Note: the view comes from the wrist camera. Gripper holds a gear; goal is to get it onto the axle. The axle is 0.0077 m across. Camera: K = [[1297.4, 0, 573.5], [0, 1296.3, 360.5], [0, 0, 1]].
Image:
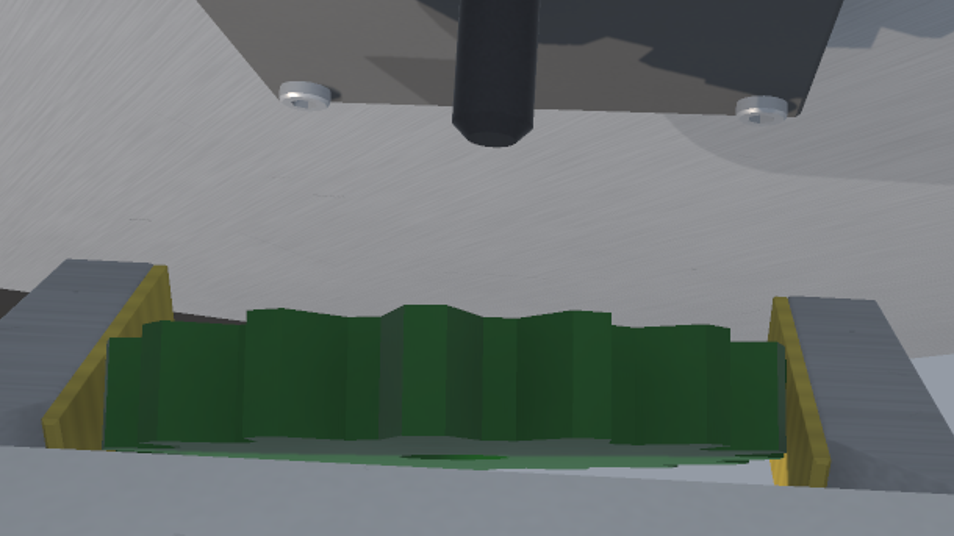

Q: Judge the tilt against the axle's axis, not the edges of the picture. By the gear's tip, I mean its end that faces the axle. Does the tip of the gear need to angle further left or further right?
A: Further right

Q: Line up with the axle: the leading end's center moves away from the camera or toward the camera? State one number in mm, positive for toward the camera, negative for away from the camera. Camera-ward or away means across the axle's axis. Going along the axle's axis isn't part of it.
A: -11.2

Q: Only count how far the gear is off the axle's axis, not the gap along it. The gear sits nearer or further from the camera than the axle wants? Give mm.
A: Nearer, 11.2 mm.

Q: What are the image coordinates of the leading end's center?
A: (455, 359)

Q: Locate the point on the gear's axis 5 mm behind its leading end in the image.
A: (455, 418)

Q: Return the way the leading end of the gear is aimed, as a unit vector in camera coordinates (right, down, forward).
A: [0.00, -0.99, 0.12]

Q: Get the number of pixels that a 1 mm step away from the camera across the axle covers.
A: 3.1

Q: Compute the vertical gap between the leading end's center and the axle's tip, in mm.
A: 22.5

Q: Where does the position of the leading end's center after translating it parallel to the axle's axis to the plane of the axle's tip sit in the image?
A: (472, 99)

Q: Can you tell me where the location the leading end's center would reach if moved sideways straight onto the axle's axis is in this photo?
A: (477, 376)

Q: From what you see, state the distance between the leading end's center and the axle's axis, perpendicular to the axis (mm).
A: 11.4
